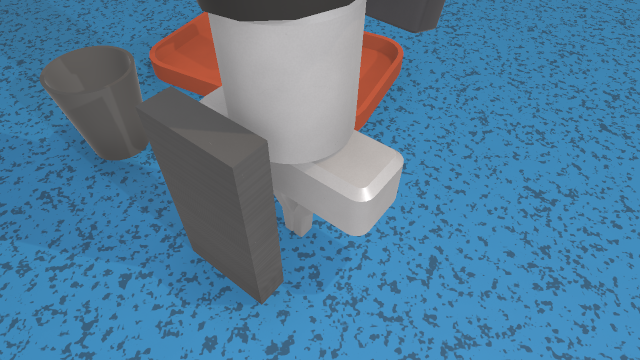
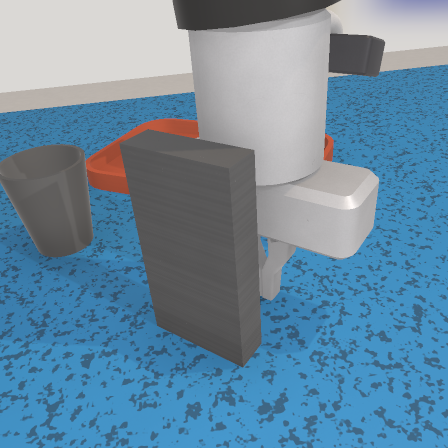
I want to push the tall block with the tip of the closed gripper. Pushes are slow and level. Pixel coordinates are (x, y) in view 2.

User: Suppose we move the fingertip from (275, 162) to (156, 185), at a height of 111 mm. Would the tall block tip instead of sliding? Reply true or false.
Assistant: true
